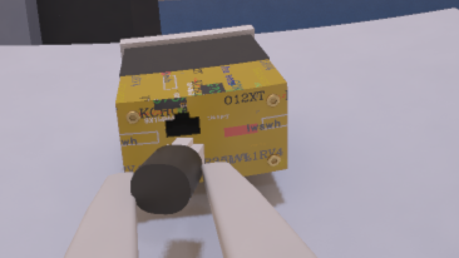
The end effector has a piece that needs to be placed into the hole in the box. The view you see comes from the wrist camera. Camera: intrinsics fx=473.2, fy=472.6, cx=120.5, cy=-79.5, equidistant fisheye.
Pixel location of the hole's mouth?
[182, 127]
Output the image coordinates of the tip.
[186, 153]
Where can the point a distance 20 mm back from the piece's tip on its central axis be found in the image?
[172, 172]
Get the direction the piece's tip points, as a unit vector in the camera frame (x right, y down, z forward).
[0.31, 0.20, 0.93]
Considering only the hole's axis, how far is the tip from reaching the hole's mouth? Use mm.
15.3 mm
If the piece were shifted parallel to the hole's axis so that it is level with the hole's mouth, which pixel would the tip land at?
[183, 132]
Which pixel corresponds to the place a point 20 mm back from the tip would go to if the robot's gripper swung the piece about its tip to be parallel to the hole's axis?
[190, 187]
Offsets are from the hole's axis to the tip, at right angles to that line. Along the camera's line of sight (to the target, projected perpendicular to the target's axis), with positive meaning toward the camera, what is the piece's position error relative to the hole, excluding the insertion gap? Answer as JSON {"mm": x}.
{"mm": -2.3}
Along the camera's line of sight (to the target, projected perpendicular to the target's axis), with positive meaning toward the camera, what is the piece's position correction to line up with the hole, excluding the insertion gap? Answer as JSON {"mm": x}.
{"mm": 2.3}
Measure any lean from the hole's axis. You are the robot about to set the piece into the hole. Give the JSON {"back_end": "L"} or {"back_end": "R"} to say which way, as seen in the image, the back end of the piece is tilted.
{"back_end": "L"}
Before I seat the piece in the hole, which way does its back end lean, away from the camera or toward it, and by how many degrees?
Toward the camera, by 15 degrees.
